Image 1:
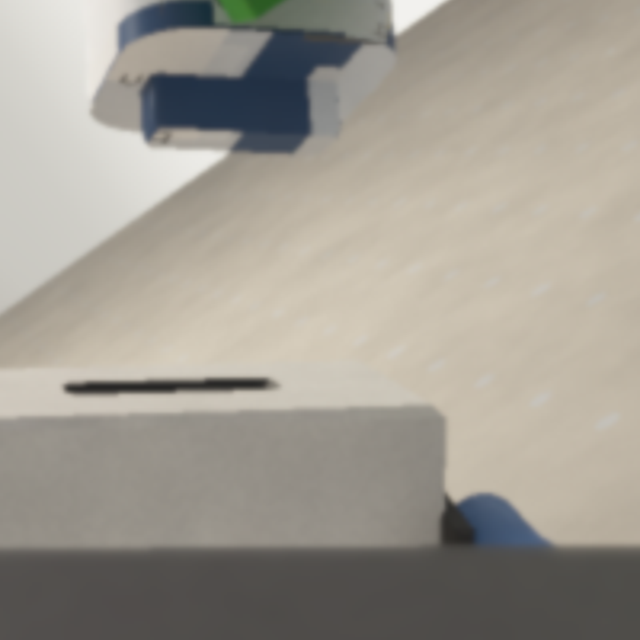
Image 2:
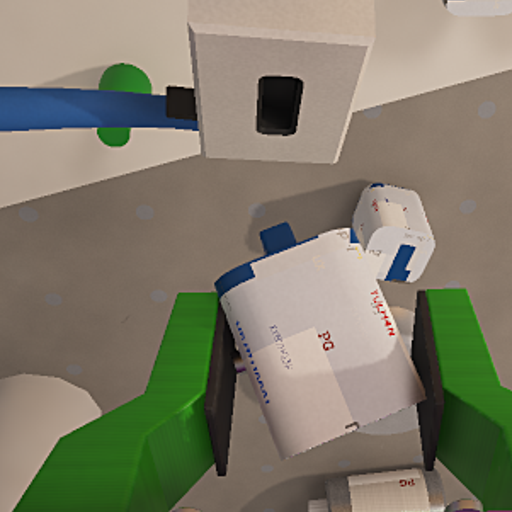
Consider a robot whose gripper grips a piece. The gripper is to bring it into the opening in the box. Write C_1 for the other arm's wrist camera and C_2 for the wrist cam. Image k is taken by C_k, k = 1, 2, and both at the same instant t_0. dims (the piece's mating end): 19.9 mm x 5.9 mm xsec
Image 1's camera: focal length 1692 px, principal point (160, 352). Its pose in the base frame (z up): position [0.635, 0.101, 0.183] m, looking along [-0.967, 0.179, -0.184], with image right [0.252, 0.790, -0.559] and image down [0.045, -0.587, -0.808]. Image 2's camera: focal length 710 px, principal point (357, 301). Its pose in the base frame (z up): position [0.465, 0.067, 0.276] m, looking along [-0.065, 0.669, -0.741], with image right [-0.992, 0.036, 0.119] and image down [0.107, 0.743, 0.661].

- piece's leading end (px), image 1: (241, 142)
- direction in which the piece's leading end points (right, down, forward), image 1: [0.04, 0.97, -0.23]
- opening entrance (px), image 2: (278, 107)
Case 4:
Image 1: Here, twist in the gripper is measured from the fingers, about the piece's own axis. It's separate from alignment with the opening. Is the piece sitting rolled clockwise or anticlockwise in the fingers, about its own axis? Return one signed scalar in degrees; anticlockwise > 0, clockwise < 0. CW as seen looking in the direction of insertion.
-0.6
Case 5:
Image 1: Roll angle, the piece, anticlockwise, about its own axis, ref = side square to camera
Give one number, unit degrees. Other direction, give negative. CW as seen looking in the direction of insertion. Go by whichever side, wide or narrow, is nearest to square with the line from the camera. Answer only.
17.7
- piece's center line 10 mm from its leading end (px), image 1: (236, 50)
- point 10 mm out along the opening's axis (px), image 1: (170, 289)
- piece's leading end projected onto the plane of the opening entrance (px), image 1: (241, 383)
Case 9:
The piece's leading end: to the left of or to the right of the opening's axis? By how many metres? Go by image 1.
0.0073 m right
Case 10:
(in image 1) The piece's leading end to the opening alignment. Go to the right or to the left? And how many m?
0.0073 m left
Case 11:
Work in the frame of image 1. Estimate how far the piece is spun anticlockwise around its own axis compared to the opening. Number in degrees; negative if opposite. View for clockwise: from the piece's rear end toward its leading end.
6.9
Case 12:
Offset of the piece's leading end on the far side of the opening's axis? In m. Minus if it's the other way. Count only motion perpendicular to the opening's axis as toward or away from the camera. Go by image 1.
0.0012
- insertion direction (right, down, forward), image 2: [-0.02, -0.97, 0.25]
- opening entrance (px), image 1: (171, 385)
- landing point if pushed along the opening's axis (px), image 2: (276, 126)
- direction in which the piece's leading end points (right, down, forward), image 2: [-0.39, -0.91, 0.17]
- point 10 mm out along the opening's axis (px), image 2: (278, 154)
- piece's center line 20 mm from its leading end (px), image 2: (314, 334)
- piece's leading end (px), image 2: (276, 241)
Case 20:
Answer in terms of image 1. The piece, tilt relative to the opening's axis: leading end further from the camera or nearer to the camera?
nearer
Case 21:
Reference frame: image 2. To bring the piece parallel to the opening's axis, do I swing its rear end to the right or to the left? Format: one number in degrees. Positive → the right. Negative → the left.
-21.6
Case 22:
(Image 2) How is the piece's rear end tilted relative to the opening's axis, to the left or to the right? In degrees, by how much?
21.6° right
